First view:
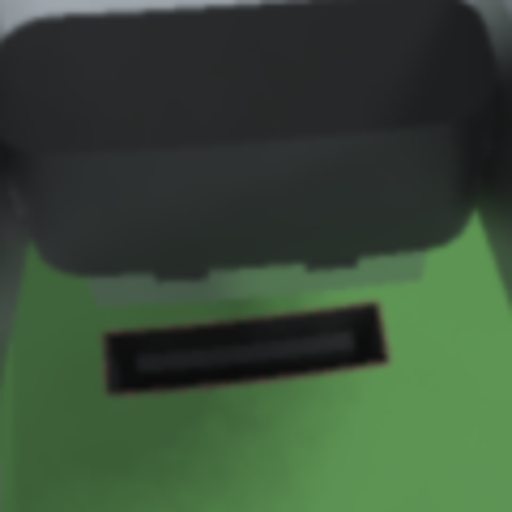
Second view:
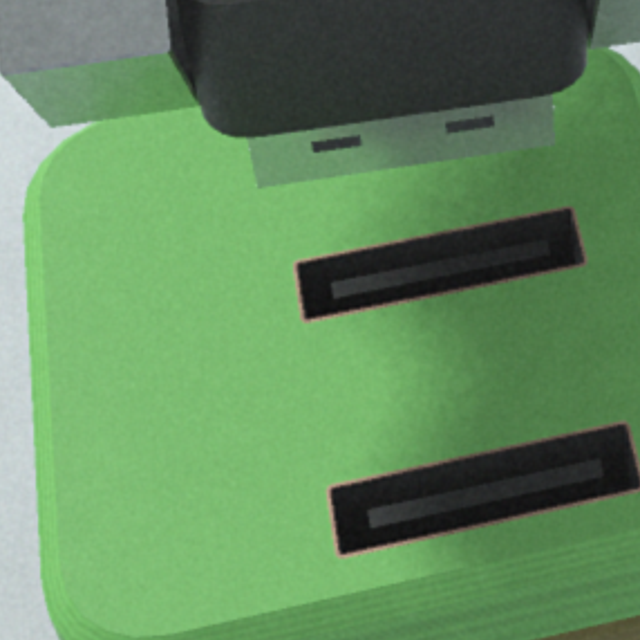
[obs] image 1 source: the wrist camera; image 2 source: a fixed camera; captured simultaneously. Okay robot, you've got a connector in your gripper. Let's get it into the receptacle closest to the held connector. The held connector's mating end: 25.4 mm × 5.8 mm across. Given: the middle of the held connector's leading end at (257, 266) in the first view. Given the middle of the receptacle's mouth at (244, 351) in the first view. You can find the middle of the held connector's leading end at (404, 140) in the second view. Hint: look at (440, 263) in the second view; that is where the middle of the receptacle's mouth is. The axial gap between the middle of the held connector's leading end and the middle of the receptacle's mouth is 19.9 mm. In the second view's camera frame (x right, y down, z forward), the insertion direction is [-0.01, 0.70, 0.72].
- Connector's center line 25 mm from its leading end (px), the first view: (242, 98)
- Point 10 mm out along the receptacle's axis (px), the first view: (241, 316)
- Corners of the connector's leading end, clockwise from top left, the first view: (98, 244), (411, 219), (421, 281), (97, 306)
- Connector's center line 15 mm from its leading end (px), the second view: (390, 34)
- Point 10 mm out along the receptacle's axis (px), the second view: (432, 199)
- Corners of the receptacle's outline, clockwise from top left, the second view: (295, 263), (571, 208), (585, 263), (304, 321)
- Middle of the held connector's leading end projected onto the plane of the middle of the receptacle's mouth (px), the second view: (423, 272)
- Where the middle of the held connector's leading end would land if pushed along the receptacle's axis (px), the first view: (262, 342)
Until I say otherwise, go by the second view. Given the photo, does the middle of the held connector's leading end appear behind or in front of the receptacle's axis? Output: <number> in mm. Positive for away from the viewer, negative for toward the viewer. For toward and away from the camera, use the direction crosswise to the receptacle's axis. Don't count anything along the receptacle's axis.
-1
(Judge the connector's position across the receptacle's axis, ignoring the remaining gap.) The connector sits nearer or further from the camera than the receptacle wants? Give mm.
Nearer, 1 mm.
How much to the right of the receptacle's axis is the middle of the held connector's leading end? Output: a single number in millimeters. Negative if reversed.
-2
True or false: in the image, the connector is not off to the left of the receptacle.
False
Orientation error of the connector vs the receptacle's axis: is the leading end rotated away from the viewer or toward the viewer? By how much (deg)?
Away, 3 degrees
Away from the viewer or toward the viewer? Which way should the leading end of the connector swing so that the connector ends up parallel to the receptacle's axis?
Toward
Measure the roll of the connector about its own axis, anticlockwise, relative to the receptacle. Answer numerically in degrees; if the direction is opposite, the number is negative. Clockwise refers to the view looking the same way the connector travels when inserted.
-3
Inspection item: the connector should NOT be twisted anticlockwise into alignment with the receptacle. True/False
False
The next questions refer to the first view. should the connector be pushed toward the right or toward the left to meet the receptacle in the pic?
toward the left
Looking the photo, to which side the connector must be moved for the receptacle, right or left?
Left
